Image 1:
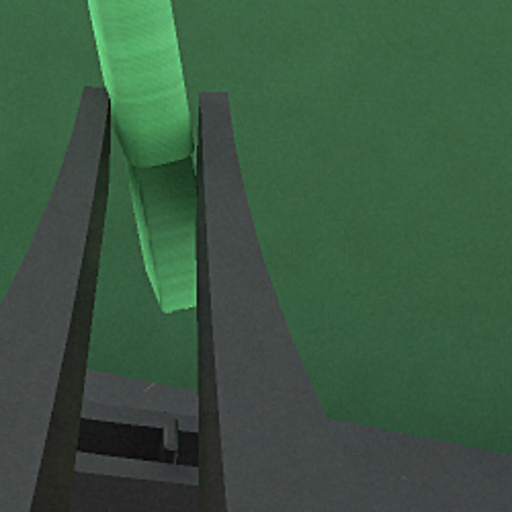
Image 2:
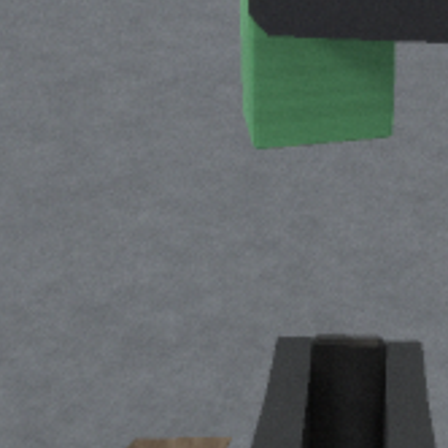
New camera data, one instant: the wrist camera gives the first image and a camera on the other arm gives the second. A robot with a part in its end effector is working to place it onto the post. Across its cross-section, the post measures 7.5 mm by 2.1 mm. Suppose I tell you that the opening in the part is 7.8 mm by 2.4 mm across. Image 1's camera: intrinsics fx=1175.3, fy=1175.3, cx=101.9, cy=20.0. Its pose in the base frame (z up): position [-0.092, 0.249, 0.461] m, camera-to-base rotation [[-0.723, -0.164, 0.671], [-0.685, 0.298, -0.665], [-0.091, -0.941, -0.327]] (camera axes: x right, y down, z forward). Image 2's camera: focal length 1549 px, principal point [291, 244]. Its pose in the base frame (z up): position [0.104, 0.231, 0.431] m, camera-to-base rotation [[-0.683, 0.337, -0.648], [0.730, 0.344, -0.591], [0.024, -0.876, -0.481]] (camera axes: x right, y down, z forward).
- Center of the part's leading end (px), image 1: [180, 285]
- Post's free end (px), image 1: [171, 429]
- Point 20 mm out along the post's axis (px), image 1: [189, 309]
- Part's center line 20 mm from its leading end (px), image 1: [156, 156]
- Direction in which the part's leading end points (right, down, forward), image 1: [0.18, 0.94, 0.29]
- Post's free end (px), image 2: [349, 336]
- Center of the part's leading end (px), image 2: [317, 124]
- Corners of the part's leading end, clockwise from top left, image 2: [242, 110], [376, 99], [394, 138], [253, 151]
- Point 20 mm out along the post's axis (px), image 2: [355, 137]
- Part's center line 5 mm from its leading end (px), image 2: [317, 76]
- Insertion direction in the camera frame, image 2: [-0.02, 0.95, 0.30]
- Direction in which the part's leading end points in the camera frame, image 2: [0.01, 0.83, 0.56]
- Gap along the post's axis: 21 mm
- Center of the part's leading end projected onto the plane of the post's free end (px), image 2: [311, 340]
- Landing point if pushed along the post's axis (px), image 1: [161, 412]

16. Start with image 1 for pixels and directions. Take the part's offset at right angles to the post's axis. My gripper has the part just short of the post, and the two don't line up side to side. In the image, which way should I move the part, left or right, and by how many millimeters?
Right, 2 mm

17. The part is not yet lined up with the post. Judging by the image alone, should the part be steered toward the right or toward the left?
Toward the right

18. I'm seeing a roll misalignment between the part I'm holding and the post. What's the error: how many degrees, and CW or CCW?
13° CCW

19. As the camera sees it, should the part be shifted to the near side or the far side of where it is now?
the near side

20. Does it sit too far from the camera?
Yes.

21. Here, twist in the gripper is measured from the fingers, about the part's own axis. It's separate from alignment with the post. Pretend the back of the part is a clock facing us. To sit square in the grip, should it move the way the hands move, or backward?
It should move the way the hands move, 13°.

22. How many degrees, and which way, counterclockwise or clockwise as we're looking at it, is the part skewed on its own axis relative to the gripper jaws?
13 degrees counterclockwise

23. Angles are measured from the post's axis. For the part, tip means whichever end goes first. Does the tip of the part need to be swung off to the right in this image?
No.

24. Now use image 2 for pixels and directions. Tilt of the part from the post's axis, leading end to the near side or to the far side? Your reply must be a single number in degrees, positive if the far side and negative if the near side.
17

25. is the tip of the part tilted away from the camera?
yes
